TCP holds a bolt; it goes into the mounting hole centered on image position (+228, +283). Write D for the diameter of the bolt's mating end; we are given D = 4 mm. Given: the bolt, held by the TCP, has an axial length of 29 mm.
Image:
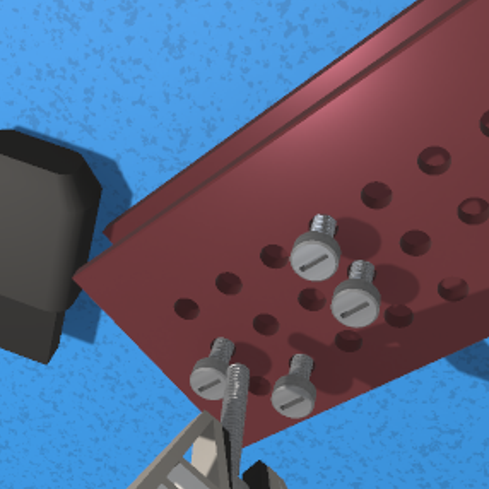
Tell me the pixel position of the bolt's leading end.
(238, 371)
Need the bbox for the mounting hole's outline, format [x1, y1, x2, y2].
[215, 272, 242, 295]
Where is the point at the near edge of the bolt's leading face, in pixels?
(241, 363)
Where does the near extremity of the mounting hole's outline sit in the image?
(232, 273)
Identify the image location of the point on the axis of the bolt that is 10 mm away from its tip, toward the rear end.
(233, 414)
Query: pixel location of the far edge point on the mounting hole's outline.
(225, 294)
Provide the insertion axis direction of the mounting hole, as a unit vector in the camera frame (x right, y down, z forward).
[0.29, -0.54, 0.79]
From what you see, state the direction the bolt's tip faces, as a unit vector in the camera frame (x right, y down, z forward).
[0.15, -0.61, 0.78]
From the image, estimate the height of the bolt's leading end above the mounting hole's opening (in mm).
14.6
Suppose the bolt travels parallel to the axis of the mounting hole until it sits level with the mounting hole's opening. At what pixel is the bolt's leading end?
(255, 320)
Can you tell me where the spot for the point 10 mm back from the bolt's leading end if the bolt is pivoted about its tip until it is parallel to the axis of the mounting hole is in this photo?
(225, 410)
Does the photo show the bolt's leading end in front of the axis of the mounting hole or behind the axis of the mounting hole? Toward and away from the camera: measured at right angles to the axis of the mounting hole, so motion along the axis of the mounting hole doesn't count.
Behind
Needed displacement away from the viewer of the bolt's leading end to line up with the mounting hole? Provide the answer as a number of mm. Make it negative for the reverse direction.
-5.9
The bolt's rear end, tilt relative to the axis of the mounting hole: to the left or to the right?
Right
